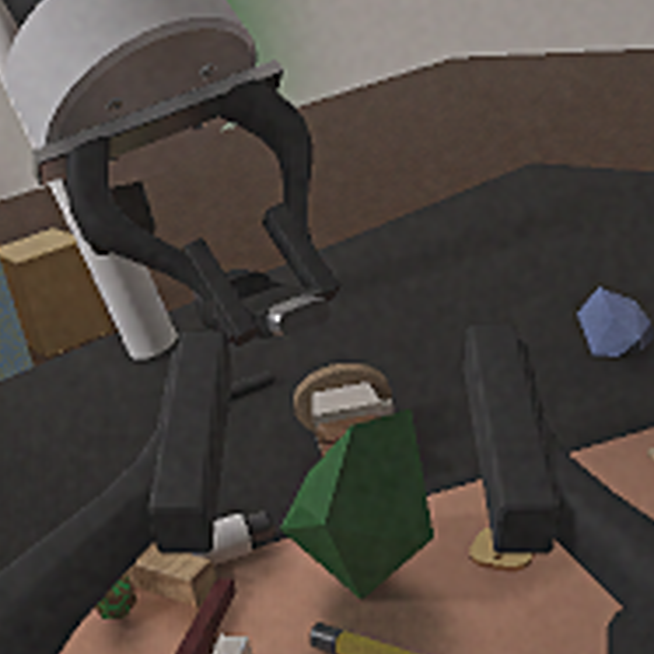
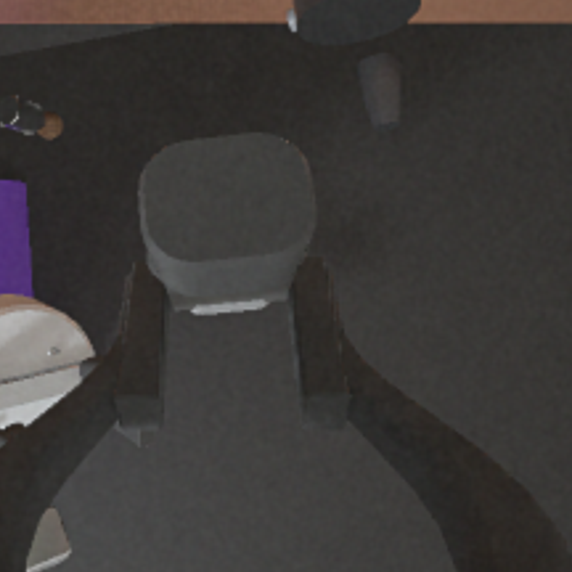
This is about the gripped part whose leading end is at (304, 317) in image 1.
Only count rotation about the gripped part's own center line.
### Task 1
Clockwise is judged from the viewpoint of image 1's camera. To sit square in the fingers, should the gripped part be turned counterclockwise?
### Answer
yes

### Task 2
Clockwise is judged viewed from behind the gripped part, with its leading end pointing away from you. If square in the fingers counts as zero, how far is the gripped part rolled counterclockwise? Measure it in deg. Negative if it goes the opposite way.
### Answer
5

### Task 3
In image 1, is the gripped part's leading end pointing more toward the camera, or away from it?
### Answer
toward
